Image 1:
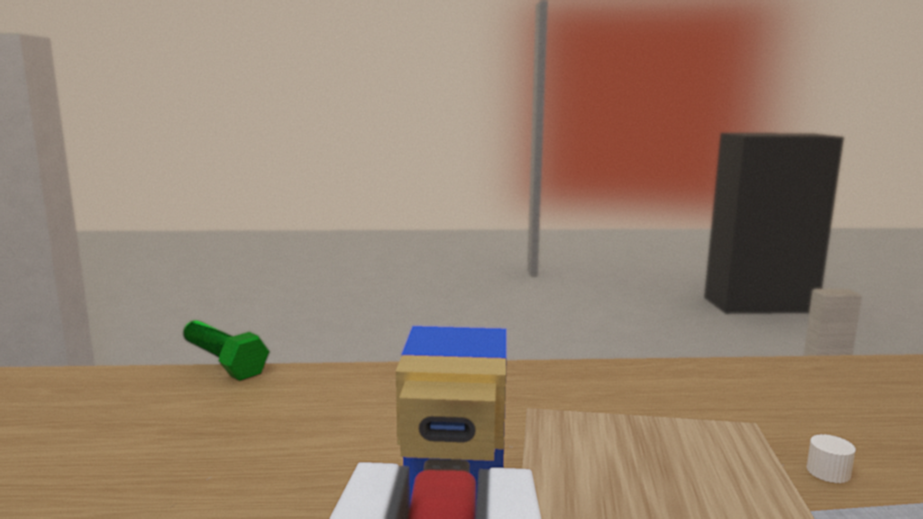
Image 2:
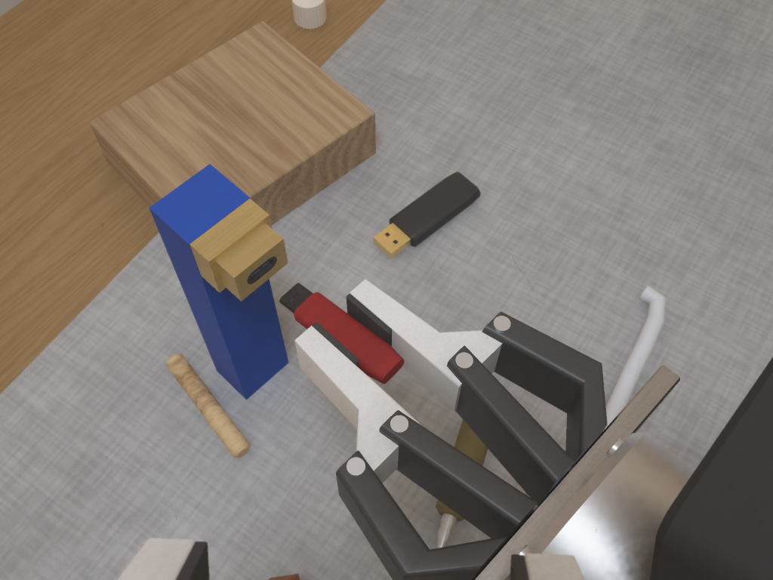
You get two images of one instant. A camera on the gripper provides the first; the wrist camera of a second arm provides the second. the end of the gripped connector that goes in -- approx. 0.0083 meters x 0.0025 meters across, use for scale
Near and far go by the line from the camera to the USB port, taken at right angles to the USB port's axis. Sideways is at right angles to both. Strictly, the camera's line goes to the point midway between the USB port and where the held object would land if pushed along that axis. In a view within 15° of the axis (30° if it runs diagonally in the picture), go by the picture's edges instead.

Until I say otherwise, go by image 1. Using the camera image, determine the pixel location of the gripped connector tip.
(447, 465)
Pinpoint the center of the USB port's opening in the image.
(447, 429)
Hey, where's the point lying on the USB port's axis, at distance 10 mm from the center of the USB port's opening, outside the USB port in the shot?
(442, 456)
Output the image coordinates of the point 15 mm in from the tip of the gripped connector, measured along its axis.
(442, 508)
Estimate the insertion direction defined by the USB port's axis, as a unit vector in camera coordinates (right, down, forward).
[0.06, -0.25, 0.97]
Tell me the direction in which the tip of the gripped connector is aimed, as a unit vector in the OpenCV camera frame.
[0.02, -0.16, 0.99]
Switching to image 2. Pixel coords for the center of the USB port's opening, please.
(262, 270)
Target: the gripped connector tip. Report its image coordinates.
(289, 292)
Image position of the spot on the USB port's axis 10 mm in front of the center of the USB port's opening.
(285, 290)
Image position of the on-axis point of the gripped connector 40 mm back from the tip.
(392, 370)
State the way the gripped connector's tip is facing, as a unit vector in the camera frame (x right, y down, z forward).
[-0.74, -0.53, 0.42]
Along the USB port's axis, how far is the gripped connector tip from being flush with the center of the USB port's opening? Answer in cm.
1.05 cm
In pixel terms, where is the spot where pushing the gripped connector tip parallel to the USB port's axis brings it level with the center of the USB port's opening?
(265, 271)
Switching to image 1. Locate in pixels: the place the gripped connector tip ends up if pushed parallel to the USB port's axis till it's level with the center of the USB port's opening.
(451, 436)
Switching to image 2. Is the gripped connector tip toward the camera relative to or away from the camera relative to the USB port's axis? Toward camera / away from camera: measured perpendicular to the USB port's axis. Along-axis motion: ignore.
Away
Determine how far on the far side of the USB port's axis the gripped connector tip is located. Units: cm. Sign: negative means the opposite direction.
+0.17
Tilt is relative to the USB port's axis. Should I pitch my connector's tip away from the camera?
No.
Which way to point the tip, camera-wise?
Toward the camera.
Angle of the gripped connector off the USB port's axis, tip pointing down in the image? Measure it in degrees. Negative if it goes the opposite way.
+4
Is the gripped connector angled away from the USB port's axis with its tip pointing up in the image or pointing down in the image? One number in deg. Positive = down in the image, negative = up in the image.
+4
